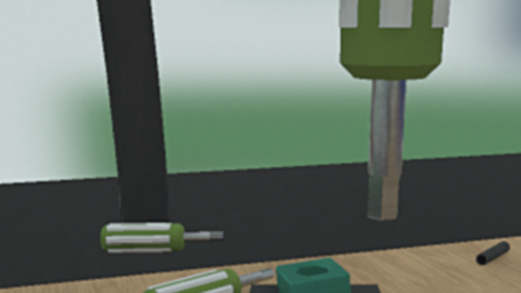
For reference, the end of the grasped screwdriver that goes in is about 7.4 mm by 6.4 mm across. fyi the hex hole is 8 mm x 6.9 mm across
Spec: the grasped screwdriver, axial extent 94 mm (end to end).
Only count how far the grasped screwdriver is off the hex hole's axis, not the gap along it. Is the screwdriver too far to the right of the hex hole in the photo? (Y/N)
Y
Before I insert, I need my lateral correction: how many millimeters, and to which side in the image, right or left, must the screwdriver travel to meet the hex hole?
16 mm, left
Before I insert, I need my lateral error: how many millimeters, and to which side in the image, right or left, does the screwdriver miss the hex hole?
16 mm, right
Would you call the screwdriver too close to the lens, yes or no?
No
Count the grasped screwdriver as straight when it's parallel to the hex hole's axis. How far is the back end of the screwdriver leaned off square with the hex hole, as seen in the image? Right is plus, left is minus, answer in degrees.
3.9°
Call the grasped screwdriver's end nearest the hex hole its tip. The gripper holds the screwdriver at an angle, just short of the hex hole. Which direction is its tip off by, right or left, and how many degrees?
Left, 3.9 degrees
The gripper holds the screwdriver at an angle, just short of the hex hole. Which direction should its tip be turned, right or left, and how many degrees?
Right, 3.9 degrees
